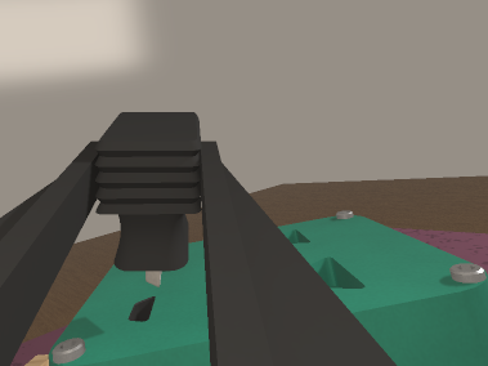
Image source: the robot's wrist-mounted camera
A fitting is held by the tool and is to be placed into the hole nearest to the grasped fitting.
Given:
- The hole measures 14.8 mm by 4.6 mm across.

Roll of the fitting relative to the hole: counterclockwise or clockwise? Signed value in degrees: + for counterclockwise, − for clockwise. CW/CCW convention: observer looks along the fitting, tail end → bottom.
0.0

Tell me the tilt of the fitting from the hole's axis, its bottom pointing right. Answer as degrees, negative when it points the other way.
-6.6

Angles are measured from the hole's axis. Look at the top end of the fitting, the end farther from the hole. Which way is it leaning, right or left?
Right

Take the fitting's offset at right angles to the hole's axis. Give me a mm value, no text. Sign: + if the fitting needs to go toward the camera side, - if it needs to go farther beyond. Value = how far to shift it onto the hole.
-2.7

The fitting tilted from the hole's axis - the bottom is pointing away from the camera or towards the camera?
Away

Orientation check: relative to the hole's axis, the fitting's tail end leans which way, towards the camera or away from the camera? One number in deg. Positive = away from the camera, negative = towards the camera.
-19.0

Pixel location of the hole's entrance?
(141, 309)

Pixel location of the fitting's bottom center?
(154, 269)

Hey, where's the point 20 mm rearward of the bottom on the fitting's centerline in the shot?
(154, 190)

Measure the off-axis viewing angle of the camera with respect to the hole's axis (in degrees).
72.2

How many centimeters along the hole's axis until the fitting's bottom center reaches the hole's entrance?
0.87 cm

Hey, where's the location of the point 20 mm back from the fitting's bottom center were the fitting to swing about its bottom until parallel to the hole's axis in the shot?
(143, 185)

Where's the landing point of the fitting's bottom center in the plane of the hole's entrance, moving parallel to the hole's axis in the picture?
(160, 308)
